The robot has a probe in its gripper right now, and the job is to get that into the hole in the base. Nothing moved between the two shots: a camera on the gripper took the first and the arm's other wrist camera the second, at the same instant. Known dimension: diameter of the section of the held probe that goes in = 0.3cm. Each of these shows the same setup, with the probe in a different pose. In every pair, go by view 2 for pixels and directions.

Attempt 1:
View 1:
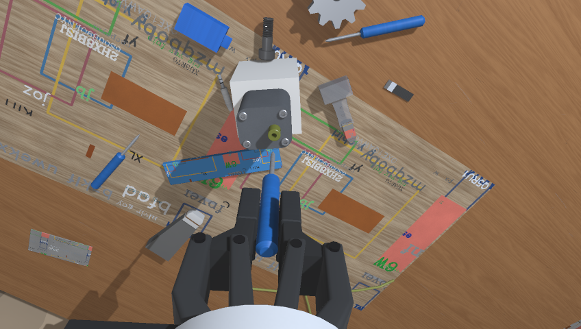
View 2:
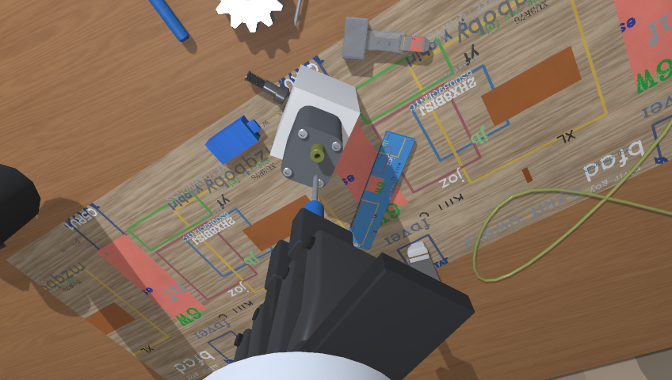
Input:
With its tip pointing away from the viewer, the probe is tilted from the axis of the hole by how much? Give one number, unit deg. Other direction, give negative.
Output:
0

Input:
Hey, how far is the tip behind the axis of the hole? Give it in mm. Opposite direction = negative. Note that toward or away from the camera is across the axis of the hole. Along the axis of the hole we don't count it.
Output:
0

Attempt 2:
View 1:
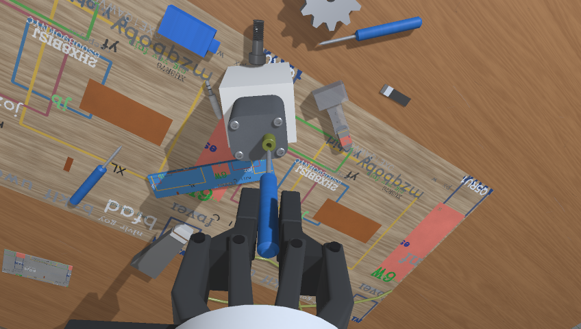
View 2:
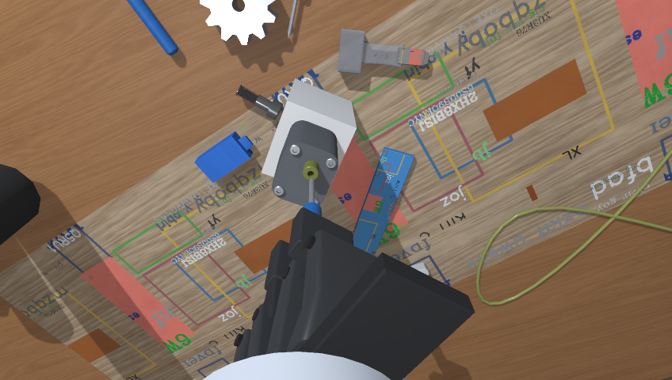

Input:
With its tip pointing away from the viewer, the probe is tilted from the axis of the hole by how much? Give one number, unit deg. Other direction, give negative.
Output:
-1

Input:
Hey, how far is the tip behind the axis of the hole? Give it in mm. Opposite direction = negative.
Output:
0

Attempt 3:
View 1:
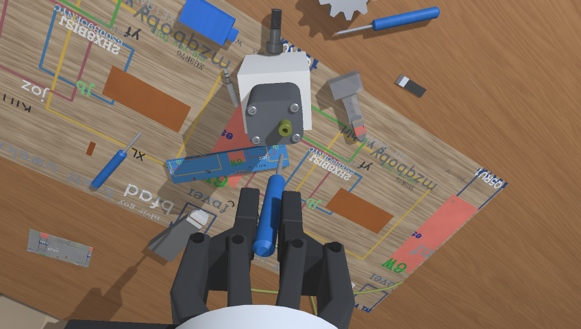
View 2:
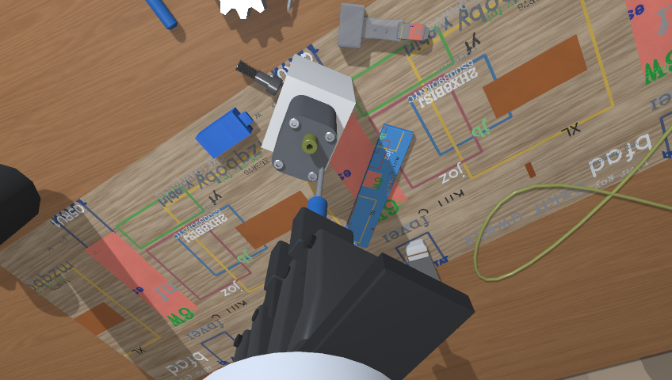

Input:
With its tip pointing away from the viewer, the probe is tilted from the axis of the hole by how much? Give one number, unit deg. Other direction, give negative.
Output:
-4

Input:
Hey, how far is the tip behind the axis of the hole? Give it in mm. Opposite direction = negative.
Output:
5
